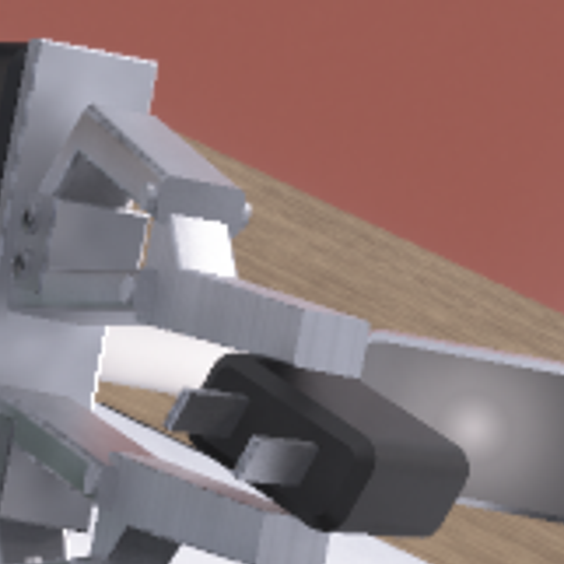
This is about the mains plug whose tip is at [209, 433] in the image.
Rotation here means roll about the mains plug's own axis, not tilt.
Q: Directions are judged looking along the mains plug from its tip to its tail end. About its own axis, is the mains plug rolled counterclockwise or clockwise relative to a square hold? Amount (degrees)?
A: 20° clockwise
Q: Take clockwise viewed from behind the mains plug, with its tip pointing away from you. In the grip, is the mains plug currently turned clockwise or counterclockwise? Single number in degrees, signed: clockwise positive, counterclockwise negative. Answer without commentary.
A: -20
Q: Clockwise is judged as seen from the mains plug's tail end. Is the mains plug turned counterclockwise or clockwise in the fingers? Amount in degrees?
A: 20° counterclockwise
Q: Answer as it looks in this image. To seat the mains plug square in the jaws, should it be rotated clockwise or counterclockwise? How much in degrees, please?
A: 20° counterclockwise
